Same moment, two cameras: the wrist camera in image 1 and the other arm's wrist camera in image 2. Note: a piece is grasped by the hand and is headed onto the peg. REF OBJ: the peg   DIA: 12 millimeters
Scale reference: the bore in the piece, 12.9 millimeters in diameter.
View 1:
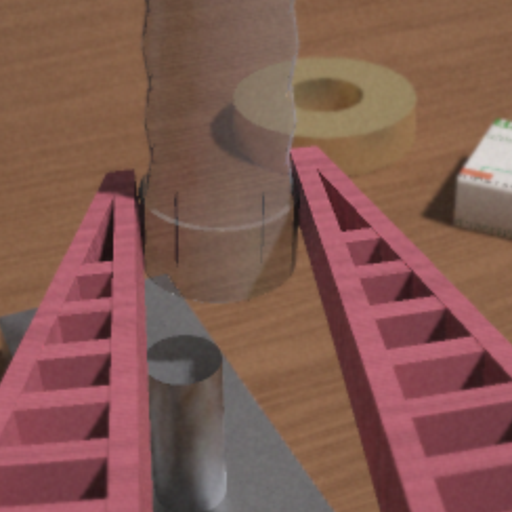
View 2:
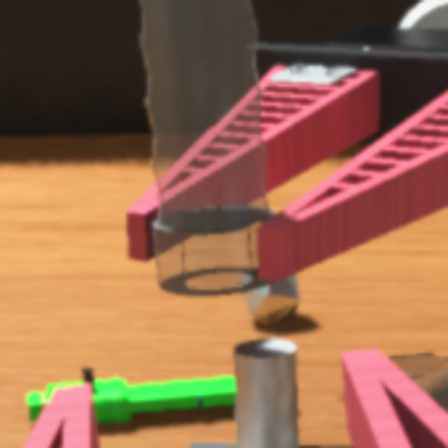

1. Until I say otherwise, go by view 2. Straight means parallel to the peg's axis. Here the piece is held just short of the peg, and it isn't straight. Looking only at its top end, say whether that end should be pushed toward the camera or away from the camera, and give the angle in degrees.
Toward the camera, 1.5°
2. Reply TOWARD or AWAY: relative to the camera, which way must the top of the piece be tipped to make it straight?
TOWARD
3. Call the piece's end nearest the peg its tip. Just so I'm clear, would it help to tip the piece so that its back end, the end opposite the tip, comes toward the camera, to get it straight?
Yes
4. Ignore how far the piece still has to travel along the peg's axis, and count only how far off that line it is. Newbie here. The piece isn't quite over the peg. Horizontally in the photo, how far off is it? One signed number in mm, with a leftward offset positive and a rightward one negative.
+8.2 mm
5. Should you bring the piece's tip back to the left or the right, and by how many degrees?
The left, 2.0°
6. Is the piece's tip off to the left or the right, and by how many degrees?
The right, 2.0°
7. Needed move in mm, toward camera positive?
-2.0 mm
